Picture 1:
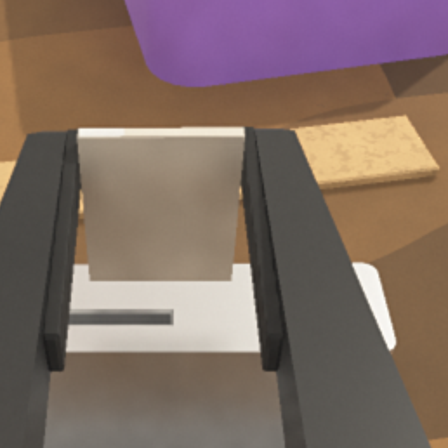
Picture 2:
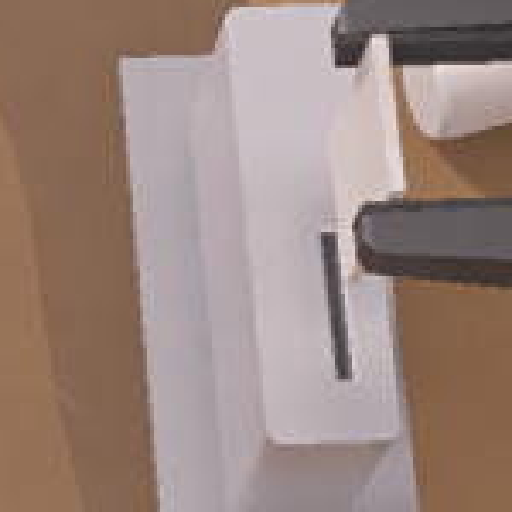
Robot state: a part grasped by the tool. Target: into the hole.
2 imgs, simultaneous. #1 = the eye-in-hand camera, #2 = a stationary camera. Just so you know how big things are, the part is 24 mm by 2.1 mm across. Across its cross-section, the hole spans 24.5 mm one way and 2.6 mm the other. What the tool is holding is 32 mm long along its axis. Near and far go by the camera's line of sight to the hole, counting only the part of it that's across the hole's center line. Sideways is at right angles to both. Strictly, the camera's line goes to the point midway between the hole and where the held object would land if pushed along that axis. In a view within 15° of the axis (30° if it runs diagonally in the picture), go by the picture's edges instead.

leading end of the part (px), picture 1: (160, 277)
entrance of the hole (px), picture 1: (102, 317)
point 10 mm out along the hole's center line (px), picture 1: (99, 280)
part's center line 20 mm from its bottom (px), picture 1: (160, 192)
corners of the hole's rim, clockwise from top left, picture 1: (35, 311), (170, 311), (170, 322), (33, 323)
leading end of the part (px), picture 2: (343, 211)
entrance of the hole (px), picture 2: (337, 304)
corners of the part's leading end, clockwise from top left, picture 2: (327, 139), (341, 138), (358, 285), (344, 285)
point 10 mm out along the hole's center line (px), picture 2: (350, 277)
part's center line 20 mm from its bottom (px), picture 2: (371, 151)
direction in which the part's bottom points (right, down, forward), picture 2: [0.00, 0.34, 0.94]
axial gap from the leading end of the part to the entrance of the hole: 11 mm
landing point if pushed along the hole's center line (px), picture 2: (329, 241)
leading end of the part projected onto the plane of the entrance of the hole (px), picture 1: (160, 316)

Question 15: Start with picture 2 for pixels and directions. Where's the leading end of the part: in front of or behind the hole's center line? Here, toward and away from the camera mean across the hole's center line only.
behind

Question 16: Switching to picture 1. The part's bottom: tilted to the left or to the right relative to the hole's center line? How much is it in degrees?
0 degrees
